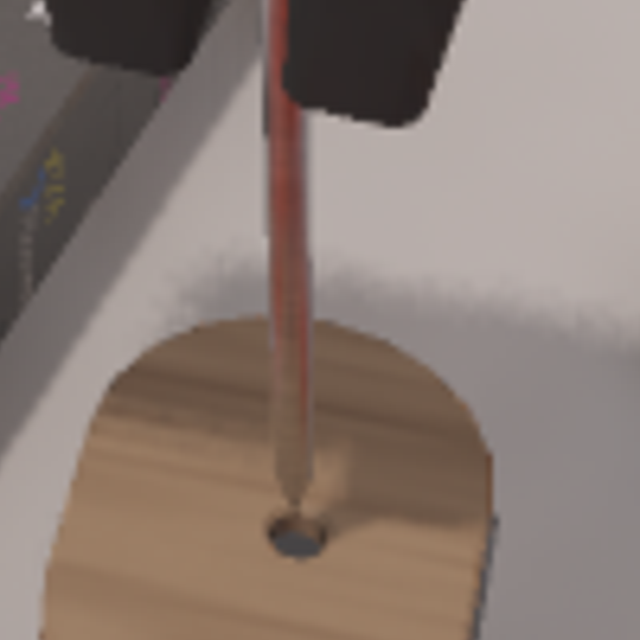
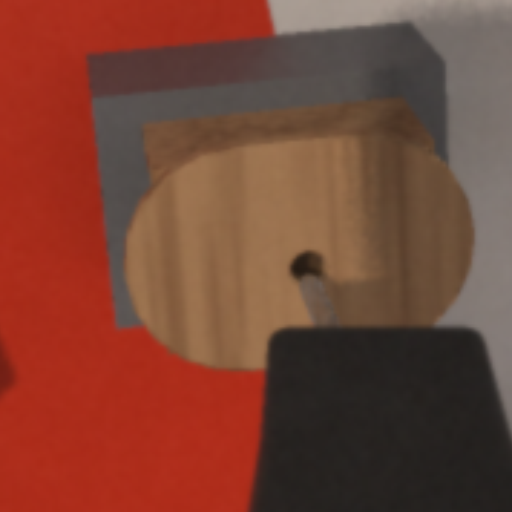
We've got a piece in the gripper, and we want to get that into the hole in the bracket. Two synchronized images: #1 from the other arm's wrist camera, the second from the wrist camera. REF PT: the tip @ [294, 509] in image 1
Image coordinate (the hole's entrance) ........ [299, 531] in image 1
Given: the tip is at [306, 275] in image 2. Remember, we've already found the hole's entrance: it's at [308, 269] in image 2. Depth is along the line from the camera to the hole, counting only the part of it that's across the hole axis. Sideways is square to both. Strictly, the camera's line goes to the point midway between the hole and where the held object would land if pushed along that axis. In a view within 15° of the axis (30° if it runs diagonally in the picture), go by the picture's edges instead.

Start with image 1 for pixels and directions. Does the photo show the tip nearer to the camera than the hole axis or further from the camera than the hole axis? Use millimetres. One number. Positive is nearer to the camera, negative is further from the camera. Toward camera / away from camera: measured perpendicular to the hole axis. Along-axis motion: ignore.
1

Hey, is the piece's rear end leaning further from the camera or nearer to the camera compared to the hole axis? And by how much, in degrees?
Nearer, 1°

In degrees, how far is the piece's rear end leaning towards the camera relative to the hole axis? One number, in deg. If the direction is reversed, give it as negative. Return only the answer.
1

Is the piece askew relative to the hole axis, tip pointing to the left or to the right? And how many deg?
Right, 6°

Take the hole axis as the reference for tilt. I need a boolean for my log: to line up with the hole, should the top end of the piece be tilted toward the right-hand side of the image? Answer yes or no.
yes

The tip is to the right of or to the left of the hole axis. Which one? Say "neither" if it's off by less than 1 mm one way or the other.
neither
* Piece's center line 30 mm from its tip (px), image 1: [286, 106]
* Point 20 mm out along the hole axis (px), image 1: [338, 280]
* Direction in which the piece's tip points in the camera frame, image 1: [0.11, 0.55, 0.83]
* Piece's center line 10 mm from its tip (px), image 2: [320, 310]
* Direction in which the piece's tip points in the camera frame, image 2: [-0.13, -0.25, 0.96]
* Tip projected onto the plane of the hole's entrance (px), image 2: [302, 265]
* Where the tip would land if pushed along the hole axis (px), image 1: [289, 537]

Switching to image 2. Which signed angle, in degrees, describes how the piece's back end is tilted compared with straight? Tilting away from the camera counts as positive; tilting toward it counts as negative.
-6°

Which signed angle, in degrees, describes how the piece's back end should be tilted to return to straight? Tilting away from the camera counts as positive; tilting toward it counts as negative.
+6°
